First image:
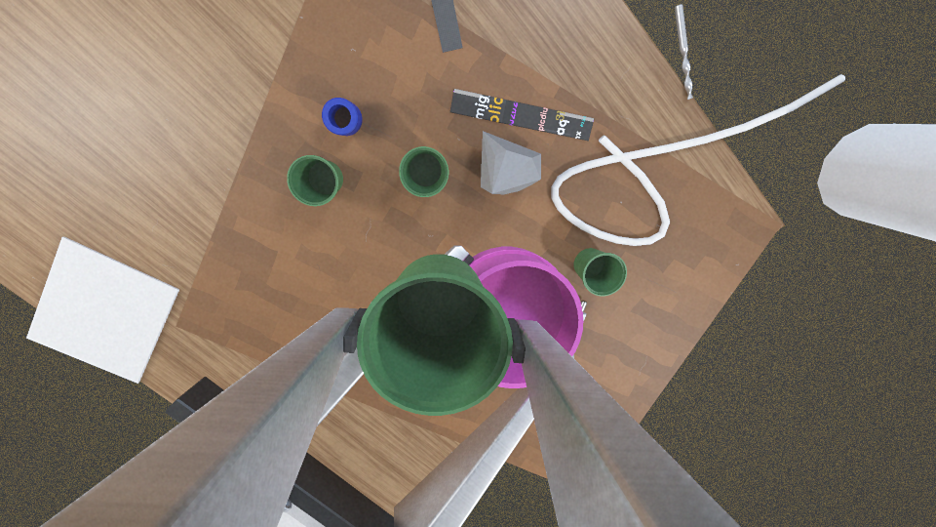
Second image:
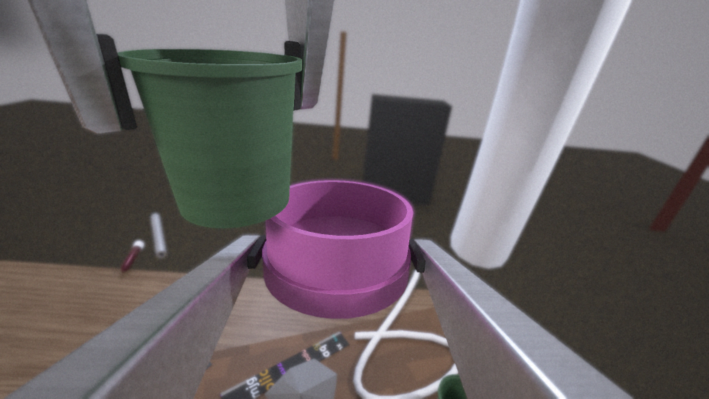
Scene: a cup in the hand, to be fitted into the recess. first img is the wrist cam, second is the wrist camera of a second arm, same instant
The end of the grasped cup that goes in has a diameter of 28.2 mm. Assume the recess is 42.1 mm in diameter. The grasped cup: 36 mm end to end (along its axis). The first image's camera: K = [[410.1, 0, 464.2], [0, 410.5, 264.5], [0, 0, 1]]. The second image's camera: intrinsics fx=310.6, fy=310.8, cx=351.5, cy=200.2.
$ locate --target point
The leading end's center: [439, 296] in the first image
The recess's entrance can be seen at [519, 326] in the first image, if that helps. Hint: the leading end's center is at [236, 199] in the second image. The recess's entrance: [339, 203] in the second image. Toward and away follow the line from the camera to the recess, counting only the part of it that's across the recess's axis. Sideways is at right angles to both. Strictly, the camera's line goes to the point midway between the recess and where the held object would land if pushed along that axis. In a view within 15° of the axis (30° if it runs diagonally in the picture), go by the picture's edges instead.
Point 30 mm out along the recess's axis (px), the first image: [546, 362]
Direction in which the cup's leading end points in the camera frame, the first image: [-0.04, -0.26, 0.97]
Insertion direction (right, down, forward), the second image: [-0.06, 0.93, 0.38]
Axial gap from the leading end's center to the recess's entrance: 4.2 mm
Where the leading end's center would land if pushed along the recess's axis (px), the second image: [238, 213]
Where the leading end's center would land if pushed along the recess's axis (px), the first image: [438, 293]

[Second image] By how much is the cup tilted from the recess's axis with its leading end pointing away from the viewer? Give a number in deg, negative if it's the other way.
6

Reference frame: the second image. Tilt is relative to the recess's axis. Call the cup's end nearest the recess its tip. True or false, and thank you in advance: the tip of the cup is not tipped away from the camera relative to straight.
False

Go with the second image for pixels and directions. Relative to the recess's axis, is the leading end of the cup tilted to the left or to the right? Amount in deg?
Right, 1°

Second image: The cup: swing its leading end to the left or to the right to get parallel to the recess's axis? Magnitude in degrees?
Left, 1°

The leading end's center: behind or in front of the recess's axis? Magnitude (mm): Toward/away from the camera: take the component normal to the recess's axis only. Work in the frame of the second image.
In front, 6.0 mm

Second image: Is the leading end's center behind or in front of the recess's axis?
In front

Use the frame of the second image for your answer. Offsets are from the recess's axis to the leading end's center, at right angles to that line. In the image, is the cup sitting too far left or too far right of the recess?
Left

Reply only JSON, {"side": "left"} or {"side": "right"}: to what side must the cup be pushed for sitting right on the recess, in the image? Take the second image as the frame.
{"side": "right"}

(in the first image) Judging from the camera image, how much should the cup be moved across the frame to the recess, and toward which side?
18.9 mm toward the right

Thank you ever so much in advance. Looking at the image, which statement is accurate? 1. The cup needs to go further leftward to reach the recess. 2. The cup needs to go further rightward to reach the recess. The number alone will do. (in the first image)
2
